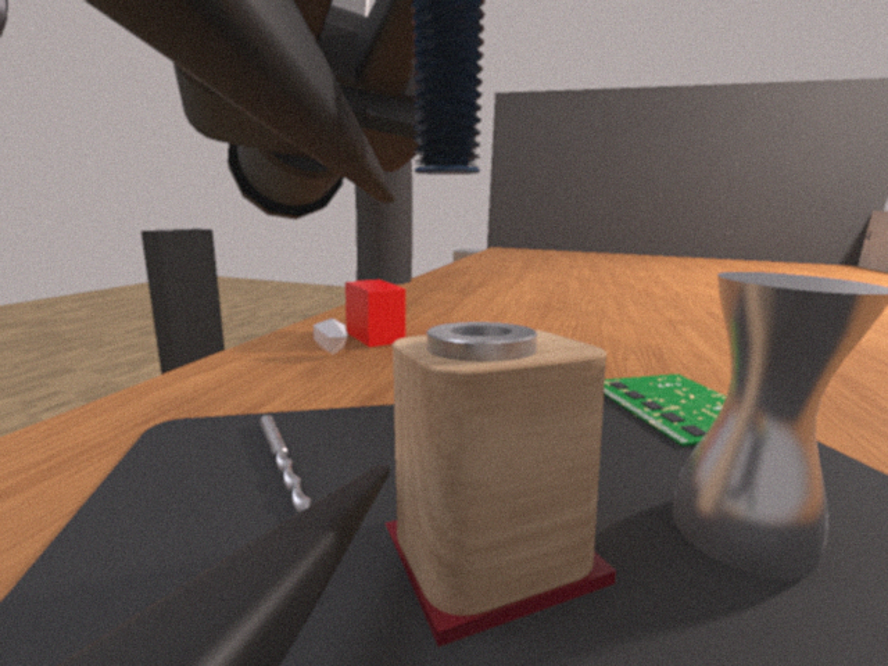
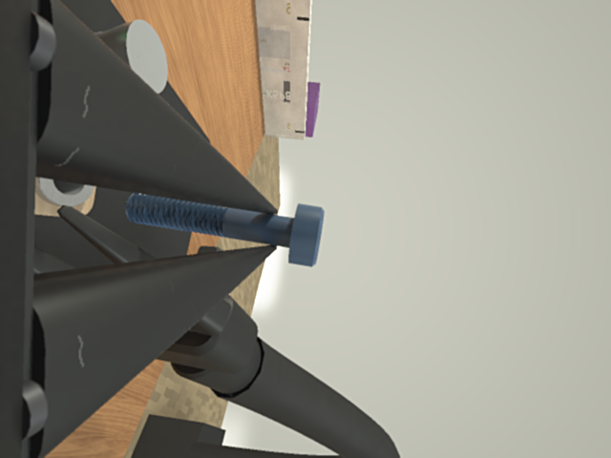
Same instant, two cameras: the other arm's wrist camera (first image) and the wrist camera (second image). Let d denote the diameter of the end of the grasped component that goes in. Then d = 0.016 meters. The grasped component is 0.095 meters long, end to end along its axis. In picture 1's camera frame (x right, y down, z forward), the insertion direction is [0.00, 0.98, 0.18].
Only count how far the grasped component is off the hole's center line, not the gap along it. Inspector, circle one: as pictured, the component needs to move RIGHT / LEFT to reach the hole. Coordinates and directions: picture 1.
Right
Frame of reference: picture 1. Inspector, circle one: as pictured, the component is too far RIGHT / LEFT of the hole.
Left
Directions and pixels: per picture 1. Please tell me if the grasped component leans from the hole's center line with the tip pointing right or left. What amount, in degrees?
1 degree left
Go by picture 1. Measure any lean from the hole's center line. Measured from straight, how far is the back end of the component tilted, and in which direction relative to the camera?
6°, toward the camera
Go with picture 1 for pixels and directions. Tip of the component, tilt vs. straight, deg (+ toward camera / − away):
-6°
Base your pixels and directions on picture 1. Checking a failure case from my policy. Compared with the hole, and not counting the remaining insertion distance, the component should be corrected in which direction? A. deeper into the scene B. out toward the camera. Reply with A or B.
A
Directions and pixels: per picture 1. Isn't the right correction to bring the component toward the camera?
No
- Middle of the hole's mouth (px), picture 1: (481, 330)
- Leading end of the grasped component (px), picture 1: (447, 173)
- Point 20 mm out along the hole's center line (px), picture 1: (482, 252)
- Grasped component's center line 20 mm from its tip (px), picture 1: (447, 77)
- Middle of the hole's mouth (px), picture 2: (69, 179)
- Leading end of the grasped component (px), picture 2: (135, 207)
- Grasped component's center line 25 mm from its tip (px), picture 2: (183, 215)
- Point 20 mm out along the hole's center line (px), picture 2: (103, 183)
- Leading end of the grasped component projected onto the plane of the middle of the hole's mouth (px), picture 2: (69, 199)
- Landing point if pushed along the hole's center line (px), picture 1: (447, 334)
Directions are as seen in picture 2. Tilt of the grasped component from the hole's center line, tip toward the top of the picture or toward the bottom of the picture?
Up
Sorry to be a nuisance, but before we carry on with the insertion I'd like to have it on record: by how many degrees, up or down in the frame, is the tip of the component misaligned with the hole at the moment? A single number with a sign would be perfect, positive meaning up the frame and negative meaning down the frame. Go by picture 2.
+3°
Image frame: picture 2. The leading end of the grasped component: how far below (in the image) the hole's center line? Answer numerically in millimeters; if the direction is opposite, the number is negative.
+10.3
